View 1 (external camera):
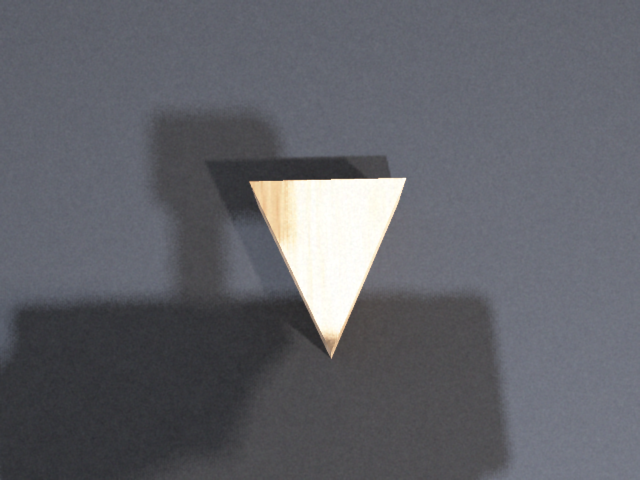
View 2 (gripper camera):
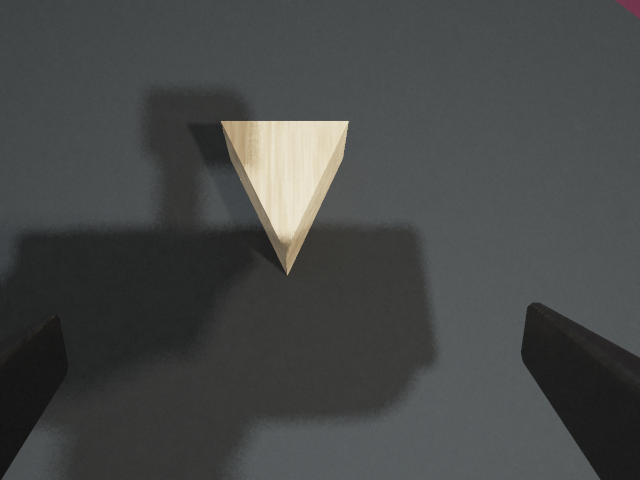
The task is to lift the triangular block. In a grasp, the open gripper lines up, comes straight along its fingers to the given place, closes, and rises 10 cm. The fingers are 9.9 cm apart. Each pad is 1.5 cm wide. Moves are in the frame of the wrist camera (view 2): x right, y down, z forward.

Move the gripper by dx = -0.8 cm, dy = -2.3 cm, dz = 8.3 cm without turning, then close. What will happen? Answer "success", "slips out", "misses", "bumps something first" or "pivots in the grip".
misses
